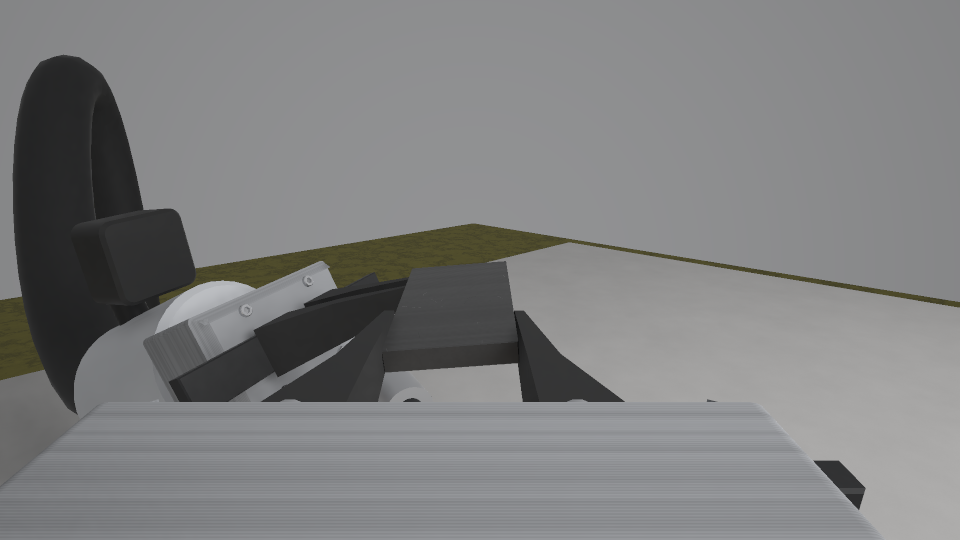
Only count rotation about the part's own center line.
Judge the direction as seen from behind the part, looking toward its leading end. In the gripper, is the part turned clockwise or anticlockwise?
Anticlockwise

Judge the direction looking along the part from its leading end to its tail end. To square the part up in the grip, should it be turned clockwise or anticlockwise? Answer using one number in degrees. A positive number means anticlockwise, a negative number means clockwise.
+5
